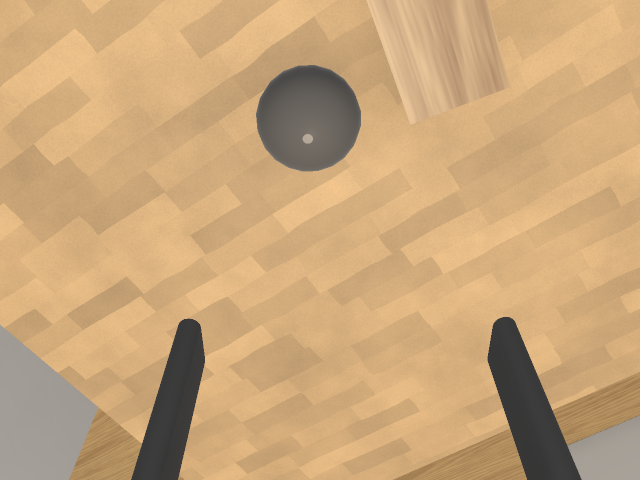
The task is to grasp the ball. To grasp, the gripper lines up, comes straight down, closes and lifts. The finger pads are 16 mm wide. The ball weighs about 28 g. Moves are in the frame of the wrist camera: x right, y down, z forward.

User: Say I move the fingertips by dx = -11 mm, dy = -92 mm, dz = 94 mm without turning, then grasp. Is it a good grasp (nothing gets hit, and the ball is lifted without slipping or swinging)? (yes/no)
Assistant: no
